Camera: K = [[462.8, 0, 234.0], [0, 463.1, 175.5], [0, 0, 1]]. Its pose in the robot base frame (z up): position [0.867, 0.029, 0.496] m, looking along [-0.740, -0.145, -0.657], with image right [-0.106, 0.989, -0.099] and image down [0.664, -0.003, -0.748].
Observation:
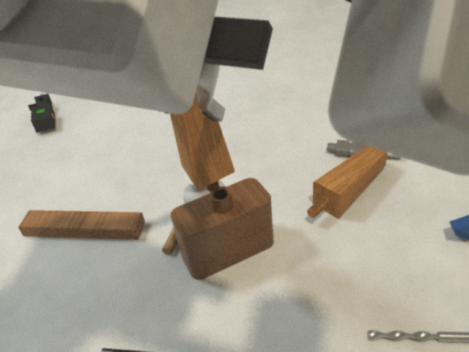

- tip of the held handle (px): (213, 187)
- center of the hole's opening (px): (220, 193)
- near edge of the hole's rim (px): (221, 198)
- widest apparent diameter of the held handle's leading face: 12 px
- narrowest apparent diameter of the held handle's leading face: 9 px
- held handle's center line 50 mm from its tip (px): (196, 127)
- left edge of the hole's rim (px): (213, 194)
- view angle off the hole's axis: 47°
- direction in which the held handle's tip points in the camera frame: [0.15, 0.66, 0.74]
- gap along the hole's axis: 11 mm
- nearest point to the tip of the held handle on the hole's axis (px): (218, 181)
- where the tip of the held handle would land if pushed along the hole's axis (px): (215, 200)

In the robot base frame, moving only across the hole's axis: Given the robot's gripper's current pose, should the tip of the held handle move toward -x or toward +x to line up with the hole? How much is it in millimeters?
-x, 6 mm

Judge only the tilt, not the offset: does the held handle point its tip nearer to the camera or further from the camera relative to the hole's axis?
further

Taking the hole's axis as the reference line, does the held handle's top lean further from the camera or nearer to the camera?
nearer

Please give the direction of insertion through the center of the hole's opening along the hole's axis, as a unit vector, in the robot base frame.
[0.00, 0.00, -1.00]

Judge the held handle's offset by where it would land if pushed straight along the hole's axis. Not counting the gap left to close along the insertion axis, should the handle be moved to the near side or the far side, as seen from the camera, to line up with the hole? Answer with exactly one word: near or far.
far

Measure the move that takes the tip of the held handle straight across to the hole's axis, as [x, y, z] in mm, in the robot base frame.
[-5.9, 2.5, 0.0]

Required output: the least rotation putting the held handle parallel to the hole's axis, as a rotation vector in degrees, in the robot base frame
[-2, -7, 0]
